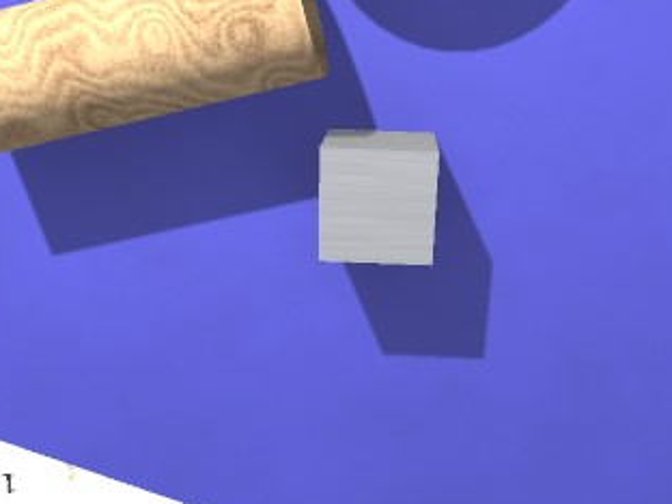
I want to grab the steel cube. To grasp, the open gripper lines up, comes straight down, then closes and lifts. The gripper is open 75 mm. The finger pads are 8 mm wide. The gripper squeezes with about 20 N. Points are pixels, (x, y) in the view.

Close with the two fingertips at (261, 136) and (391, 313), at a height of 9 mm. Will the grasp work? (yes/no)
no
